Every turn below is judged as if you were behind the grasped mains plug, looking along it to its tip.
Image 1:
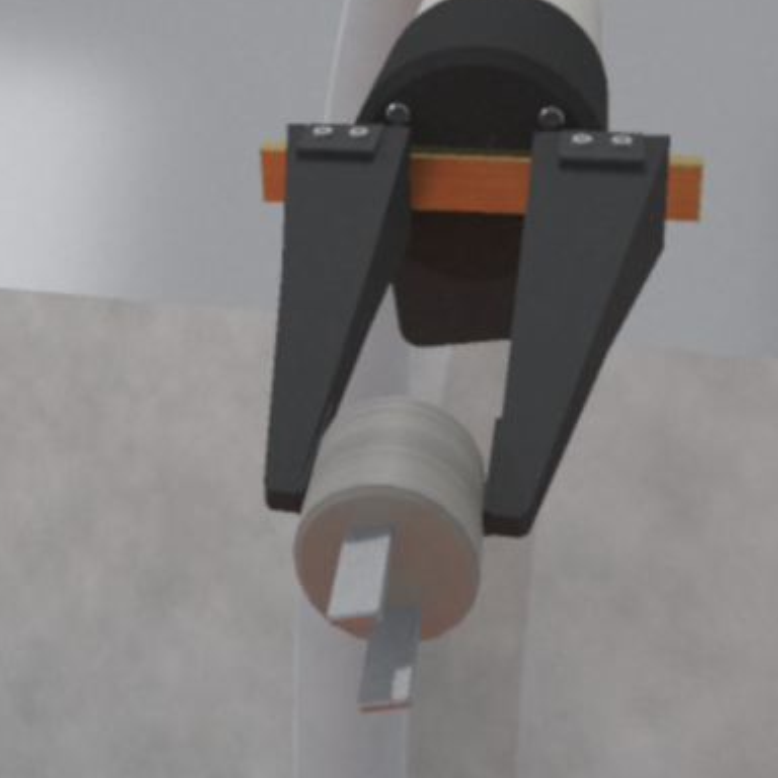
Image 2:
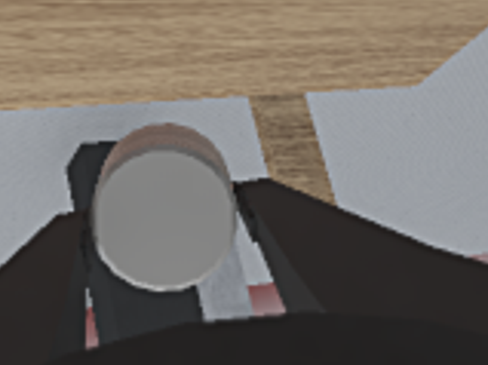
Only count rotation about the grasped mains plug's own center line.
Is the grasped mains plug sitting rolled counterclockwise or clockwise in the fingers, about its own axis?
clockwise
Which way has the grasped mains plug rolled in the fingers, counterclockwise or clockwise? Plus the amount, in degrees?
15.4 degrees clockwise
